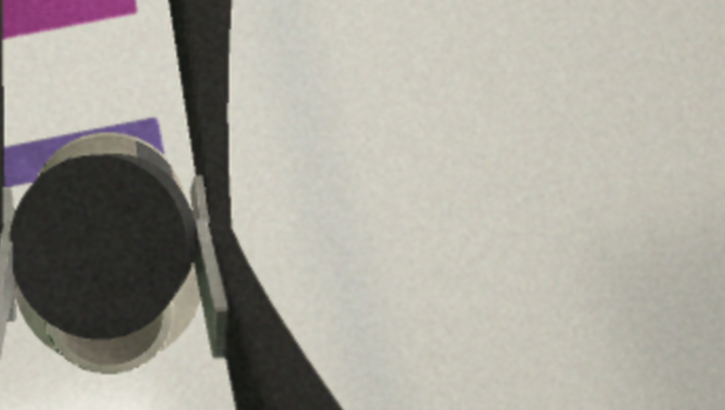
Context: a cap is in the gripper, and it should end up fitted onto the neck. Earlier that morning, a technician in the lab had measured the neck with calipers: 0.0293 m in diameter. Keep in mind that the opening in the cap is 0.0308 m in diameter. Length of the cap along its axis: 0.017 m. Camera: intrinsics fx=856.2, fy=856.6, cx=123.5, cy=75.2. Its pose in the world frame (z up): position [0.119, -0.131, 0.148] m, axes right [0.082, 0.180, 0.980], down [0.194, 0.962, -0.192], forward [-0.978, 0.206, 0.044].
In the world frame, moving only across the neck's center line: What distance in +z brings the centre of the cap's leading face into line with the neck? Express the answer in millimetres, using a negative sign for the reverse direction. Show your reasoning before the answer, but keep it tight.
Move right ≈ -1.4 mm, along [0.06, 0.16, 0.98]
Move away from the camera ≈ 24.4 mm, along [-0.01, 0.99, -0.16]
z: -1.4 × 0.98 + 24.4 × -0.16 = -5.3 mm
Final answer: -5.3

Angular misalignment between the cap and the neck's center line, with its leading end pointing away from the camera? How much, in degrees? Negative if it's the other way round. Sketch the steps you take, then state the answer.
Leading end at [114, 236]
10 mm back along its center line: [104, 241]
If it were straight, that would be at [114, 256]
The difference has a component of 13.4 px towards the camera
At about 4.84 px/mm, that's 13.4 / 4.84 = 2.8 mm
Its back end leans asin(2.8 / 10) = 16° that way, so its leading end points away from the camera
Final answer: 16

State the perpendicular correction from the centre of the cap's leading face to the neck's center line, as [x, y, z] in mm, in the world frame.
[-0.3, 23.9, -5.3]

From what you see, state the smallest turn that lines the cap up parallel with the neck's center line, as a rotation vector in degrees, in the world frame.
[1, -9, 18]

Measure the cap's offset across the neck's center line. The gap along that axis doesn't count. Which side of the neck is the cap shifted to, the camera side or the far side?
The camera side, 24.4 mm.

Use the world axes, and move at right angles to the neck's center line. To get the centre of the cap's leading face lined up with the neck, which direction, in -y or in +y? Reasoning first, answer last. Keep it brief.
Move right ≈ -1.4 mm, along [0.06, 0.16, 0.98]
Move away from the camera ≈ 24.4 mm, along [-0.01, 0.99, -0.16]
y: -1.4 × 0.16 + 24.4 × 0.99 = 23.9 mm
Final answer: +y

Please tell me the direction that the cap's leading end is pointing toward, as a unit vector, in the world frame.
[-0.93, 0.31, 0.21]
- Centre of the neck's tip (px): [109, 316]
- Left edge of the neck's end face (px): [47, 318]
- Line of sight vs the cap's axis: 13 degrees
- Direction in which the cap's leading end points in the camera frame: [0.18, 0.07, 0.98]
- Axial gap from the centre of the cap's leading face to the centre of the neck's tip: 12.5 mm
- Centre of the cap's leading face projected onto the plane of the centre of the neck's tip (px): [113, 214]
